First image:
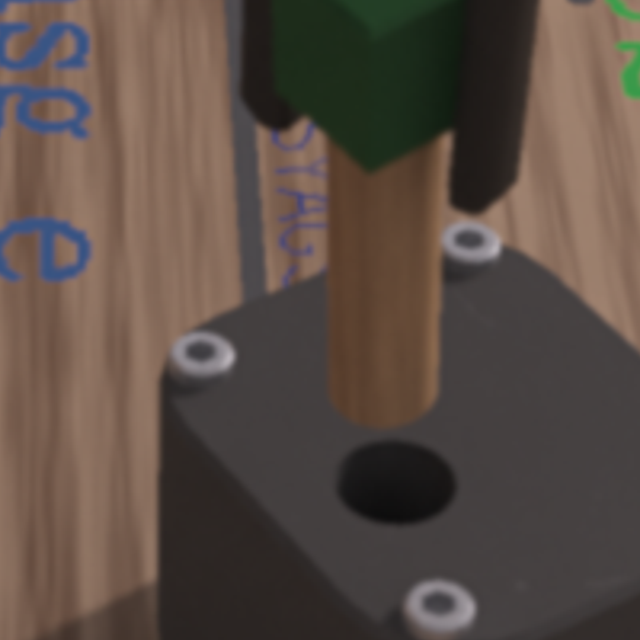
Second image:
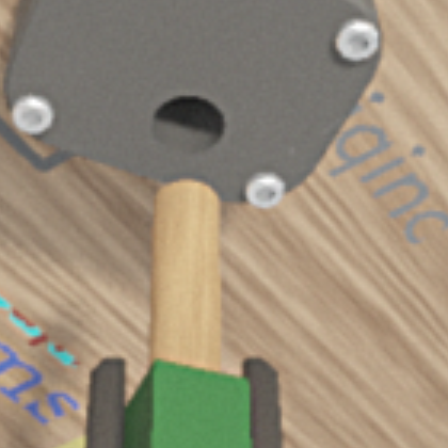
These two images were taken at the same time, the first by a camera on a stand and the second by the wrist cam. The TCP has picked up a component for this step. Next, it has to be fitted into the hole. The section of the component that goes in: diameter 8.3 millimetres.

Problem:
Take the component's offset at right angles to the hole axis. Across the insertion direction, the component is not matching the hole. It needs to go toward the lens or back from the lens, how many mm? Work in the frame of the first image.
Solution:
Back from the lens, 2.6 mm.
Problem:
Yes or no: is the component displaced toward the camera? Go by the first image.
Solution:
Yes
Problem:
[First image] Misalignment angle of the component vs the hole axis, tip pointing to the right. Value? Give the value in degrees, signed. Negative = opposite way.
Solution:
3
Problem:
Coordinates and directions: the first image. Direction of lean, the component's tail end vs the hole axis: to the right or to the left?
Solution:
left
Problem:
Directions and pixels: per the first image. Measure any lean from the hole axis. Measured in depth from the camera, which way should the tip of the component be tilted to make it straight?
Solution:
Toward the camera
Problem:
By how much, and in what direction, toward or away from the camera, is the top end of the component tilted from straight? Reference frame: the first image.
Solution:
5° toward the camera
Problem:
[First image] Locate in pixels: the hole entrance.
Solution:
(395, 482)
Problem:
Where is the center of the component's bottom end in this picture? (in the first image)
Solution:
(382, 388)
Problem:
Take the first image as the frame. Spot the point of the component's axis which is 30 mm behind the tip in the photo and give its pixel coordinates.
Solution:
(385, 88)
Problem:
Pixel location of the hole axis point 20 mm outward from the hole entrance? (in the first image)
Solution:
(413, 290)
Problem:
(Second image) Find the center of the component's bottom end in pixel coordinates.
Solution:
(186, 203)
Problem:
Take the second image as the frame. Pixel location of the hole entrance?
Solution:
(188, 125)
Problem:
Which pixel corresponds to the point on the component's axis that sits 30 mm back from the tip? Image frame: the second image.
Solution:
(184, 401)
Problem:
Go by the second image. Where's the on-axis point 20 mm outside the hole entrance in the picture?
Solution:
(187, 227)
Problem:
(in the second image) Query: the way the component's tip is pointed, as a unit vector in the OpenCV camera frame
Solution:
[0.00, -0.73, 0.69]
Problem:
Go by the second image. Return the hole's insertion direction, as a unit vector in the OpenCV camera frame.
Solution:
[-0.01, -0.65, 0.76]
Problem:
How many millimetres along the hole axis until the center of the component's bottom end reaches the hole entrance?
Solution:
12.3 mm
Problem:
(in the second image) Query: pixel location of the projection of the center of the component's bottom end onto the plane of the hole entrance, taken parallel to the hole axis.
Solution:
(186, 143)
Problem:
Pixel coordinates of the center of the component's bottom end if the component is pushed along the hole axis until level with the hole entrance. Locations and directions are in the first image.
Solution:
(372, 502)
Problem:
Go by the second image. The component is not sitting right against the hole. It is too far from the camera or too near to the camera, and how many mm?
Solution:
Too far from the camera, by 3.0 mm.
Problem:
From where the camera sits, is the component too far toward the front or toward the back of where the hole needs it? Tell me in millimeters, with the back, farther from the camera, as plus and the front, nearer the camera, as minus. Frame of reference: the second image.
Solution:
+3.0 mm
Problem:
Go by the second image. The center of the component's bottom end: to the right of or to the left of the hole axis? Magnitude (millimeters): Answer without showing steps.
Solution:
left, 0.2 mm
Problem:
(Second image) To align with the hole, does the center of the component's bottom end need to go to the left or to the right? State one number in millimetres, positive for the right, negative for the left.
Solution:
0.2
